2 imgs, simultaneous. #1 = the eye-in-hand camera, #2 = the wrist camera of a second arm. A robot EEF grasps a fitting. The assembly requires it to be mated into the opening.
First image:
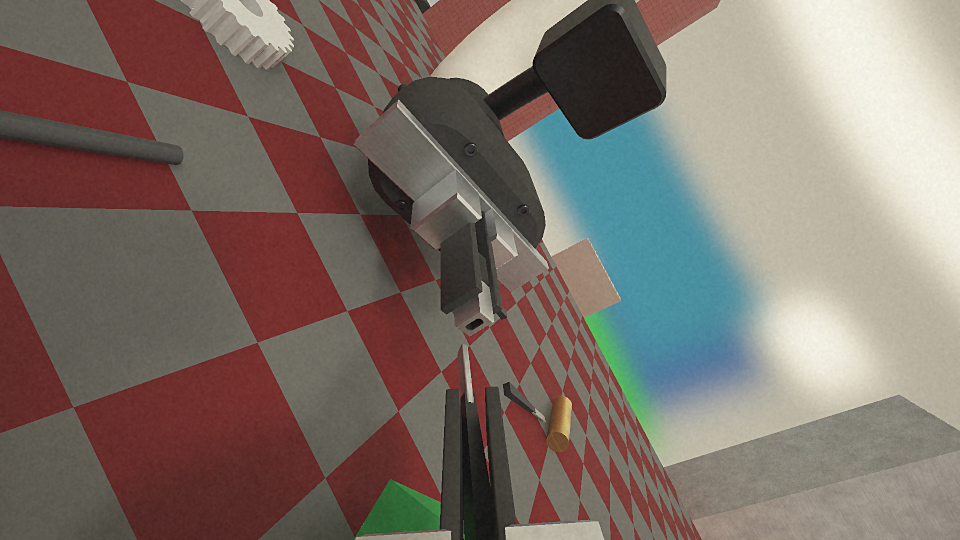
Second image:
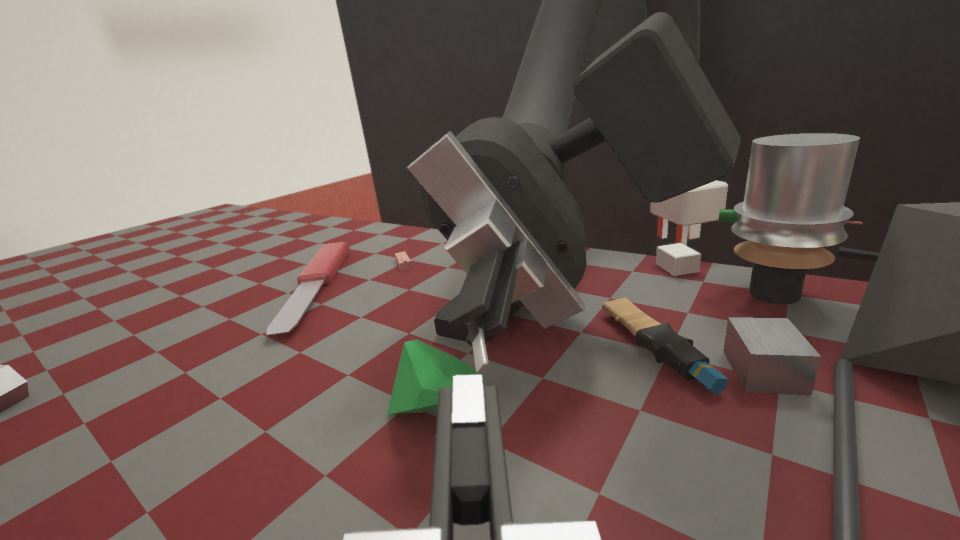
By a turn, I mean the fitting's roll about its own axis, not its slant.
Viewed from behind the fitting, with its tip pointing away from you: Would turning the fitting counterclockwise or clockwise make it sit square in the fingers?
counterclockwise
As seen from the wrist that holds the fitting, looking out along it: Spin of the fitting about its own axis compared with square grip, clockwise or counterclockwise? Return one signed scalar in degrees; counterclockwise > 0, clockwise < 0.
-20
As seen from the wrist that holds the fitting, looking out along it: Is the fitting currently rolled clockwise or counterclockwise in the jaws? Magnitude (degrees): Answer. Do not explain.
20 degrees clockwise
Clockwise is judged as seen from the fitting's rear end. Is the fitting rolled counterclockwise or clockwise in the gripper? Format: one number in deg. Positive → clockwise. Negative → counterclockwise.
20
